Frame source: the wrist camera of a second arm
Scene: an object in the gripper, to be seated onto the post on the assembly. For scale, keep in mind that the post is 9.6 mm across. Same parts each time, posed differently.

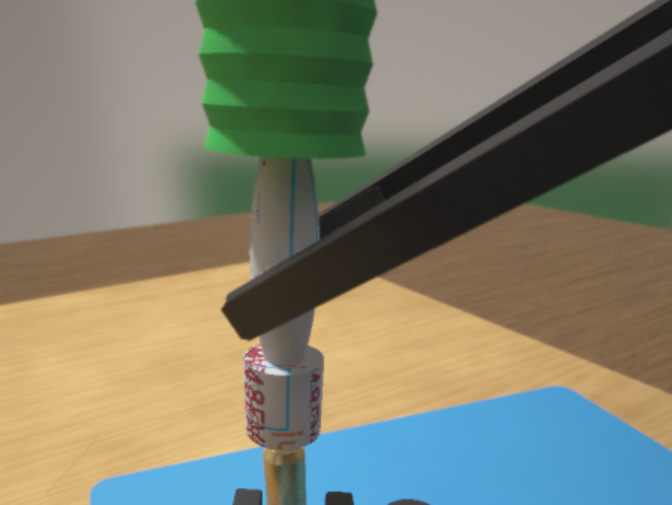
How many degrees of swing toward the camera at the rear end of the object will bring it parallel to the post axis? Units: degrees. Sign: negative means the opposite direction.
0

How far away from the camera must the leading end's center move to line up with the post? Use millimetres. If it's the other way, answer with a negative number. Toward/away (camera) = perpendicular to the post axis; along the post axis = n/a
5.2

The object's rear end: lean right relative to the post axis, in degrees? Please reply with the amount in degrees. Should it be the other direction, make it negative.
3

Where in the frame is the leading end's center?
(283, 430)

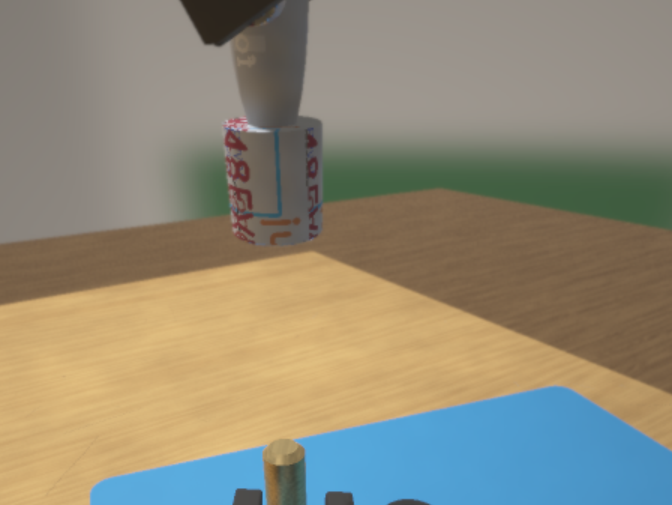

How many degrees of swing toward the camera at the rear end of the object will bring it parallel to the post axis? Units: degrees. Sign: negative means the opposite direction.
-6

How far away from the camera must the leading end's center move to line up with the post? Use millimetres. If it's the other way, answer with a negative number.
1.7

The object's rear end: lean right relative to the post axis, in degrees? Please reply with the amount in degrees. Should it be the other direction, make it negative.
0

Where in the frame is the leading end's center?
(277, 230)

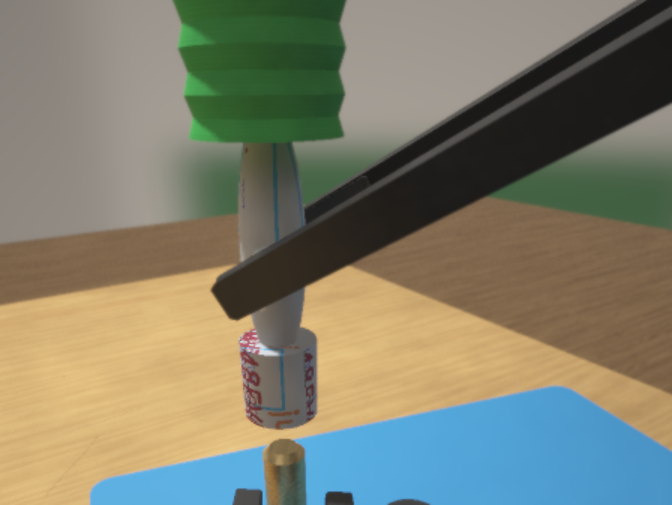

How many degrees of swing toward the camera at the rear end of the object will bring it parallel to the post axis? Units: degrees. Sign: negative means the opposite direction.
0

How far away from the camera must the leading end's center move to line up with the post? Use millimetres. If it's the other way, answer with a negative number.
0.0

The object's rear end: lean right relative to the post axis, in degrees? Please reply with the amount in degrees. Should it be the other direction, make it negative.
0

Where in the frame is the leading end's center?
(281, 410)

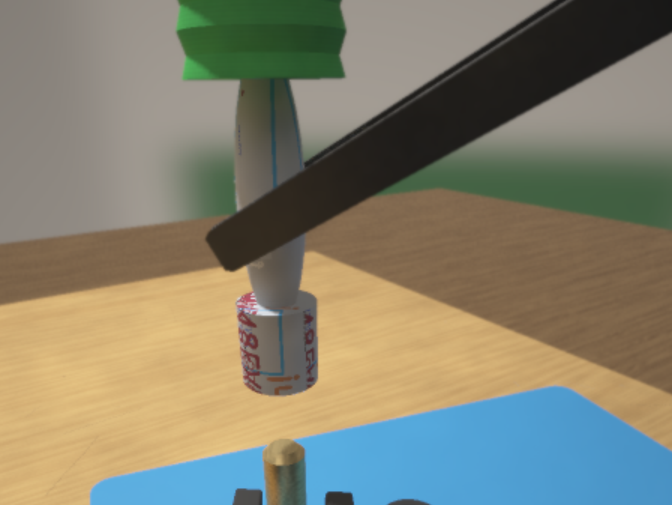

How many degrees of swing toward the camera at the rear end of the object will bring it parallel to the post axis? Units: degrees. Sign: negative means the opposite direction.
0

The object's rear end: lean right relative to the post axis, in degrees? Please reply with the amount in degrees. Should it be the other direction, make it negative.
0

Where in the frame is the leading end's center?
(280, 378)

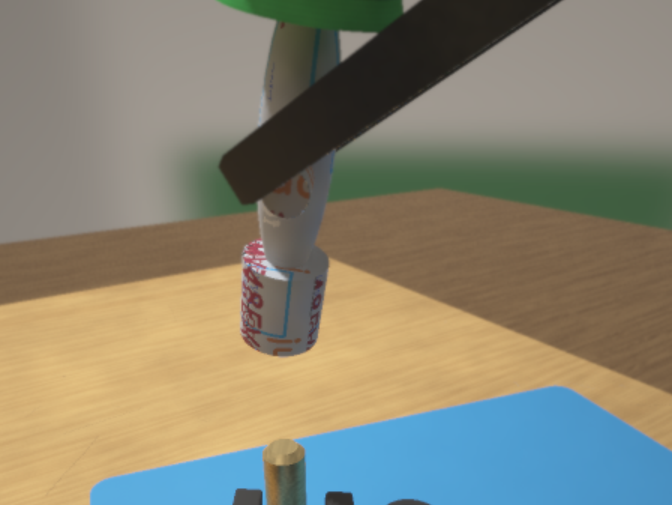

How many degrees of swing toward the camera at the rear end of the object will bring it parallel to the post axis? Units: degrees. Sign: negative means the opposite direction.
-14

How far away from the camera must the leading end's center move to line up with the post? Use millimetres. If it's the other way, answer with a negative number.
-1.5

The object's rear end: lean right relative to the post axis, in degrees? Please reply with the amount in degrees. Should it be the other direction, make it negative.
7

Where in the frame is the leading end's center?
(279, 333)

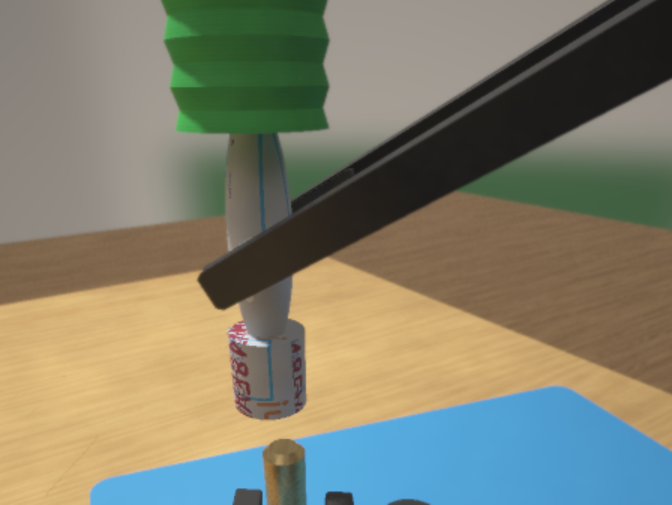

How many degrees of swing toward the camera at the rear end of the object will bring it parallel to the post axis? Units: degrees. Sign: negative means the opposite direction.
0

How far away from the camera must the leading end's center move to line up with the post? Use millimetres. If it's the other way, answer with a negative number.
-2.2

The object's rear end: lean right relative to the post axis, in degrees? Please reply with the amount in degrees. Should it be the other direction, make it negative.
0

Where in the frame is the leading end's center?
(270, 402)

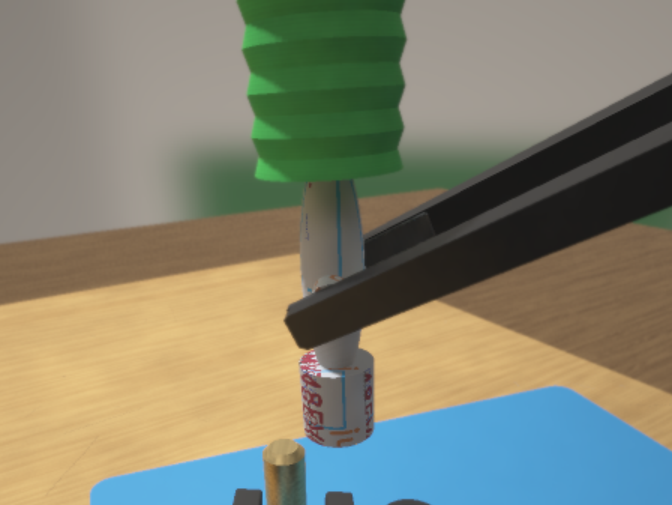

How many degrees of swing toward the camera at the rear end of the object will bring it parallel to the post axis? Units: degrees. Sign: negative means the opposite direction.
1

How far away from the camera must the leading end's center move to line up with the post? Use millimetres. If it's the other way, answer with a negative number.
-0.6

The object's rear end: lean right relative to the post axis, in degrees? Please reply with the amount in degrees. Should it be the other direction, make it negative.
-3

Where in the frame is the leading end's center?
(339, 428)

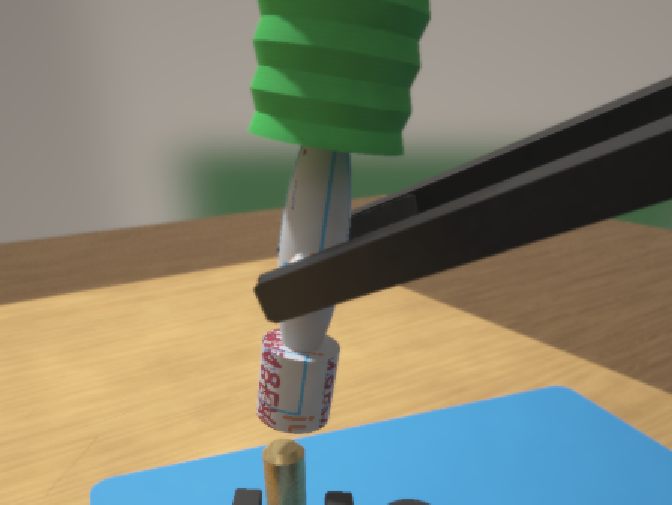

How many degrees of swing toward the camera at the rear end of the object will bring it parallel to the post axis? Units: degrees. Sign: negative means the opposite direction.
-1

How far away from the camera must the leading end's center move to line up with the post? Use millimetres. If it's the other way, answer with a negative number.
1.3

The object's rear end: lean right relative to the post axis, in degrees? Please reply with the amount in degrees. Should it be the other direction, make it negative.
8

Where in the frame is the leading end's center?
(292, 414)
